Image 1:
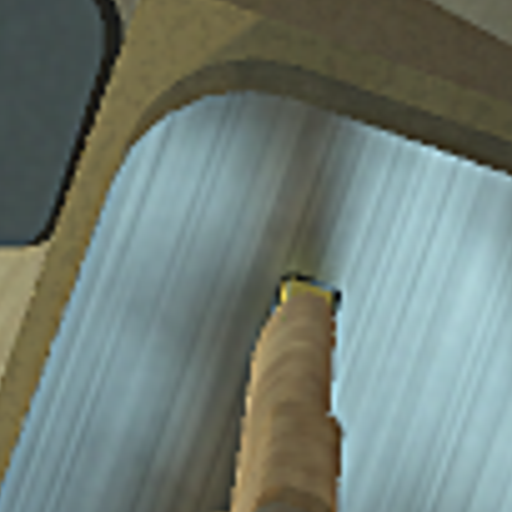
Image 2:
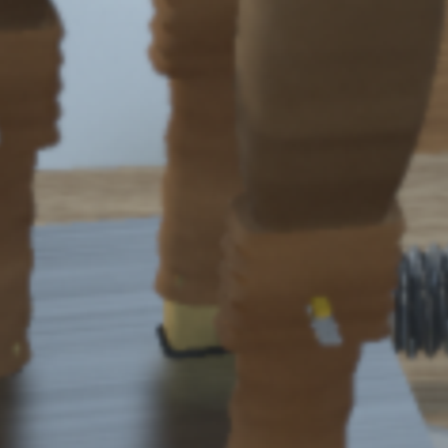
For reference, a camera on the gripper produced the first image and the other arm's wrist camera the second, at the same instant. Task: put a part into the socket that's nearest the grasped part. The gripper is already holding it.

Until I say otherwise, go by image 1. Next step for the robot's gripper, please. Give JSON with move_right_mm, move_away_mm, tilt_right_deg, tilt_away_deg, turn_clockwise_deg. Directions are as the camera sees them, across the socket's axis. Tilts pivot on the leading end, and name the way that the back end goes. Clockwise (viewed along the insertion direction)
{"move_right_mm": 0.1, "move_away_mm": 0.2, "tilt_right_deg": 0, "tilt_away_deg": 0, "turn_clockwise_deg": 0}

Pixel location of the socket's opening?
[297, 328]

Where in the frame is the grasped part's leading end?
[296, 327]

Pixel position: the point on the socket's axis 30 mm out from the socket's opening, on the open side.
[281, 497]

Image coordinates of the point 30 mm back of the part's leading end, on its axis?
[278, 496]

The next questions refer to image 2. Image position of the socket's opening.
[203, 338]

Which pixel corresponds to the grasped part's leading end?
[206, 332]

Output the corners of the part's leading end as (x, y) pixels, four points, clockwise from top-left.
[161, 321], [240, 314], [251, 344], [170, 351]

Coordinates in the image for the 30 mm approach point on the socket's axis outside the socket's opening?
[228, 70]

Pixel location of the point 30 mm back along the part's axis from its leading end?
[230, 63]

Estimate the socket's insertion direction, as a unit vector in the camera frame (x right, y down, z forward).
[-0.19, 0.71, 0.68]

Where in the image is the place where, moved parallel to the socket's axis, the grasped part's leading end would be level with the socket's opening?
[205, 337]

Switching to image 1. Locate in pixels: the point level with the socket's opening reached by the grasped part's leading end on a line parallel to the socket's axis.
[296, 325]
